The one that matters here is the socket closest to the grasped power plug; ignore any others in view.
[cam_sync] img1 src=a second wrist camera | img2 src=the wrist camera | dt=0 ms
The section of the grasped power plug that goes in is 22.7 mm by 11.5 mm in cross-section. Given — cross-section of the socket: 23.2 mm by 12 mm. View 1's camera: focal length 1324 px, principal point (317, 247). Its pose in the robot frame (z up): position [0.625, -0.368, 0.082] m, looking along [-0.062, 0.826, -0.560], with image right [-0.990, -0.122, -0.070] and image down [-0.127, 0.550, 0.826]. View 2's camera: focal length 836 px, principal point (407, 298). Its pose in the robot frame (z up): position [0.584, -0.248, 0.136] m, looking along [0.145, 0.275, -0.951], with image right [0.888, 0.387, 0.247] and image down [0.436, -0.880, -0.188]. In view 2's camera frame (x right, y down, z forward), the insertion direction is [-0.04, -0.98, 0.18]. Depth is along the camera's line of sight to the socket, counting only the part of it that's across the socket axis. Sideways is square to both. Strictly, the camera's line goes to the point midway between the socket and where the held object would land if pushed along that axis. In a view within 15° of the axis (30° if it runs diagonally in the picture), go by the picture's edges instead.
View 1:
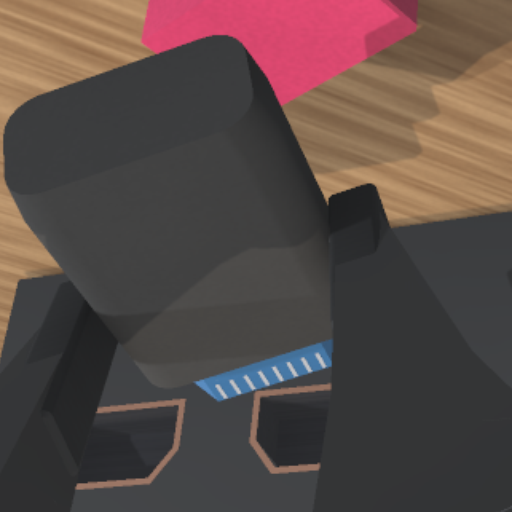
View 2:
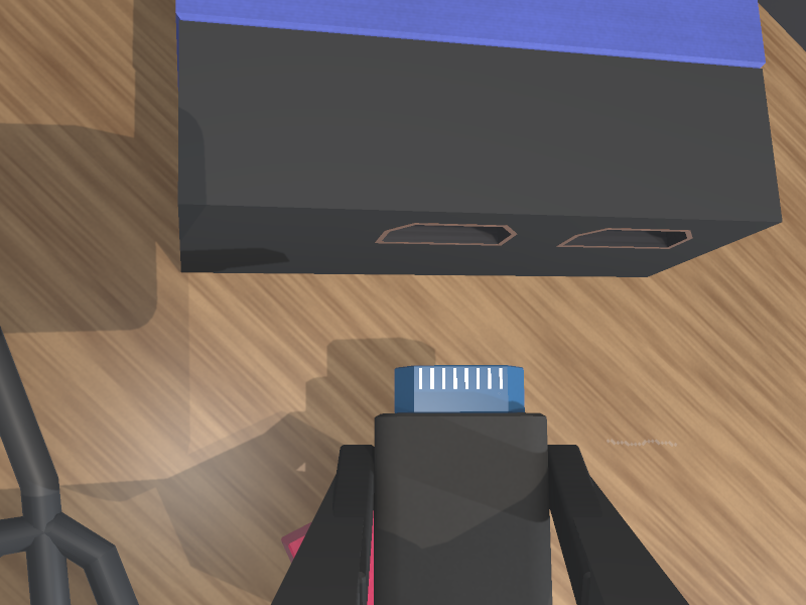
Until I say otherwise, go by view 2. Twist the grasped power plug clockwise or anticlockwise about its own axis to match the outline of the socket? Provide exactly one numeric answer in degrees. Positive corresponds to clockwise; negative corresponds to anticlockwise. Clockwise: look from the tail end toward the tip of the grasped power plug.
14.3
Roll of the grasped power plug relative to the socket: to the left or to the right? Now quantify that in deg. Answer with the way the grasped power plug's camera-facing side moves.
Left, 14.3°
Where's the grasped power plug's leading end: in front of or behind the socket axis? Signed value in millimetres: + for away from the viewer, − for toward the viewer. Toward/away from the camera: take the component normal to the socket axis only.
-0.8
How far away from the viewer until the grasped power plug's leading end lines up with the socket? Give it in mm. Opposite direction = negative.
0.8
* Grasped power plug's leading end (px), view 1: (270, 348)
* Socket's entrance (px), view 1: (329, 425)
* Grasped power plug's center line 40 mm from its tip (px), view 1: (153, 160)
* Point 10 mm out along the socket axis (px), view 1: (307, 394)
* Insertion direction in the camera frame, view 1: [0.33, 0.55, 0.77]
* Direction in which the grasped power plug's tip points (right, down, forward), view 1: [0.29, 0.58, 0.76]
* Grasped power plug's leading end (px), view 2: (458, 367)
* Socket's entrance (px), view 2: (449, 234)
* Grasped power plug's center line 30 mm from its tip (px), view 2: (461, 543)
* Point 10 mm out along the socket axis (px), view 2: (452, 288)
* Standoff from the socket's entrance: 24.6 mm
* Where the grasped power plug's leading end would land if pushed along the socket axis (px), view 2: (451, 233)
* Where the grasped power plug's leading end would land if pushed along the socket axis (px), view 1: (329, 430)
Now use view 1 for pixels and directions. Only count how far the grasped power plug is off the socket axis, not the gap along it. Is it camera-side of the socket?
Yes.
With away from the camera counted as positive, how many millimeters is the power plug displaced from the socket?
-0.7 mm
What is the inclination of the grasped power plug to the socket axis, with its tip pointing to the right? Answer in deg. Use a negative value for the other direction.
-2.5
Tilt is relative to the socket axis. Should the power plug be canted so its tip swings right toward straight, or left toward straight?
Right
